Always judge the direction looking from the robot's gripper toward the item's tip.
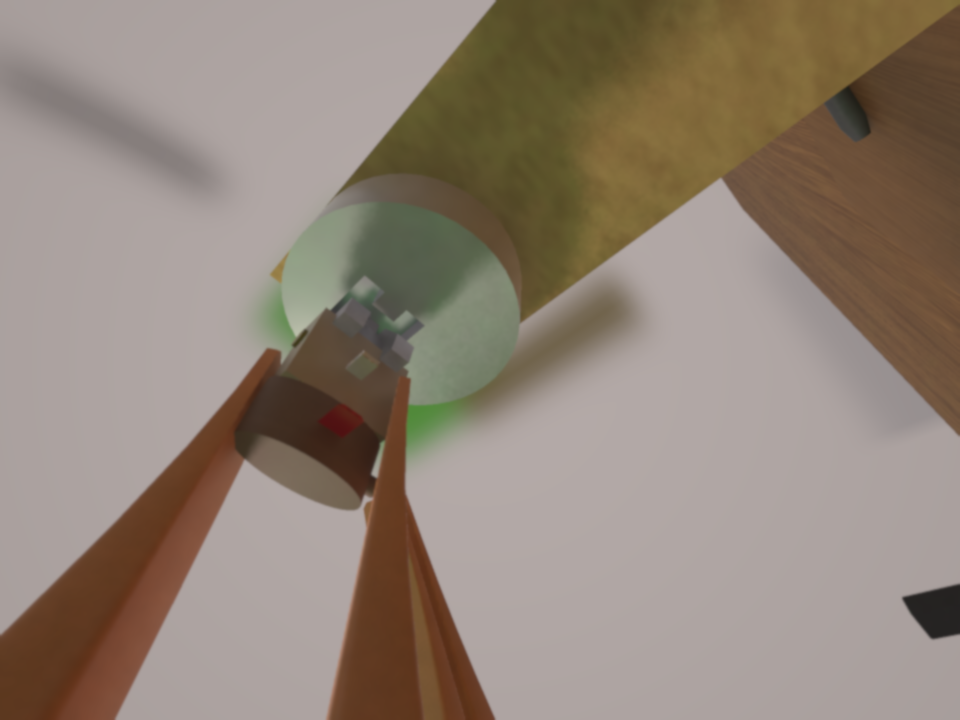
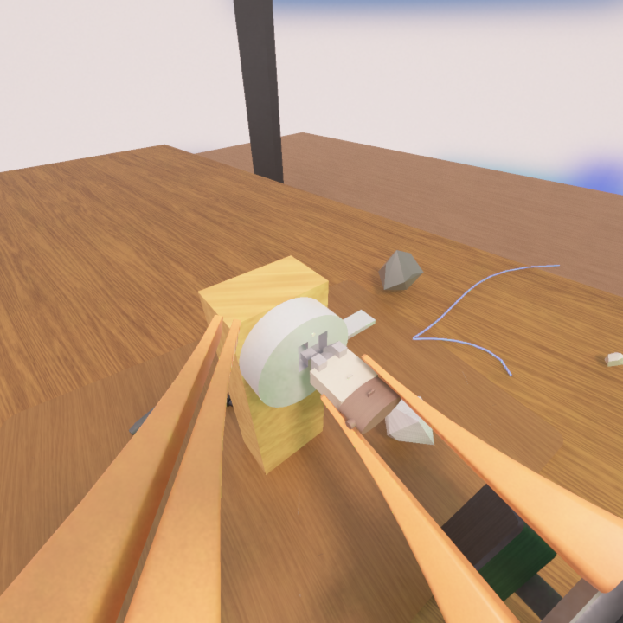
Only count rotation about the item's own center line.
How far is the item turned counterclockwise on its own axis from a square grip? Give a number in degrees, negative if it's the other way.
-29
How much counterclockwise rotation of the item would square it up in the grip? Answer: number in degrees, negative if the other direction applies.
29
